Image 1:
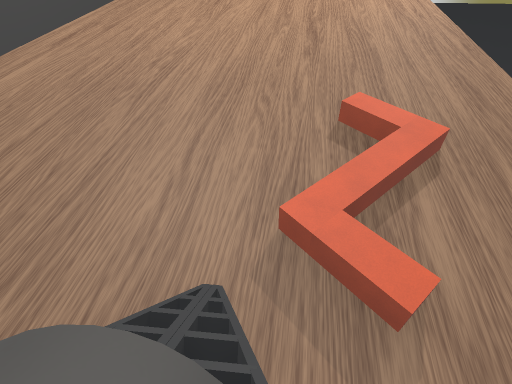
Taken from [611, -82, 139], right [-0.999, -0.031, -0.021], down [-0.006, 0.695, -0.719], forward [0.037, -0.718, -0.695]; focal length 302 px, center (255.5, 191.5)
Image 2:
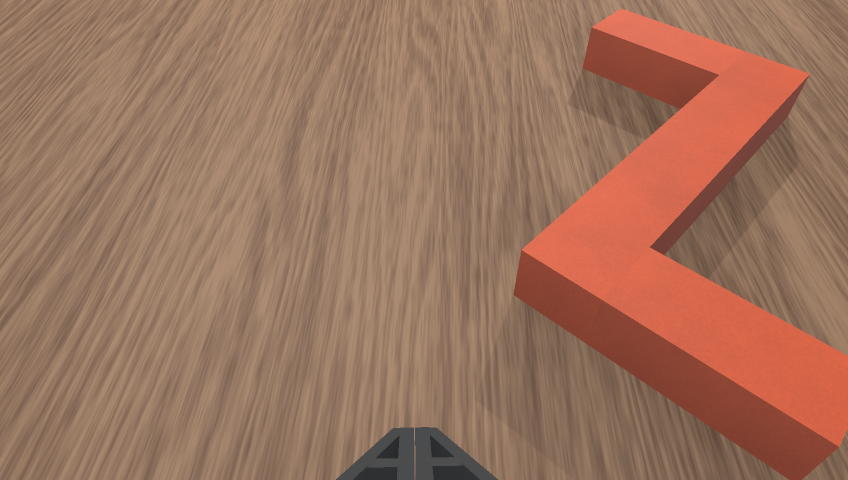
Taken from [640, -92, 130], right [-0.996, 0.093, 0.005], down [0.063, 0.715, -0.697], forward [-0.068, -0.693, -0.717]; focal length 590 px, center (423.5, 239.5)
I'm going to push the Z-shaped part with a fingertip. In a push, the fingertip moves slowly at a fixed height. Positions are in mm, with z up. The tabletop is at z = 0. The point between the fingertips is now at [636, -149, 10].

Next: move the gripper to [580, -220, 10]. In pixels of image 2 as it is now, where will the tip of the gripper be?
[580, 203]

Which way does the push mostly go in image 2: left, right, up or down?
up

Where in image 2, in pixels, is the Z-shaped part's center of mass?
[680, 170]

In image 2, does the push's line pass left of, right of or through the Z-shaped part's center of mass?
Left of it

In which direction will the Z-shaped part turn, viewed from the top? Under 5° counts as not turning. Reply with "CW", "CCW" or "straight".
CW
